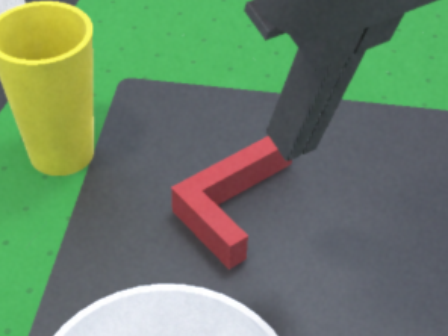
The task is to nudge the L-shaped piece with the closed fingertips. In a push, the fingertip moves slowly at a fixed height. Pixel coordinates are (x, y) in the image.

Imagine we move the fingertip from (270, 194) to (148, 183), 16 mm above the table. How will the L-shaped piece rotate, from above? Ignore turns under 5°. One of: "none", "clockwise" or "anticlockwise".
clockwise
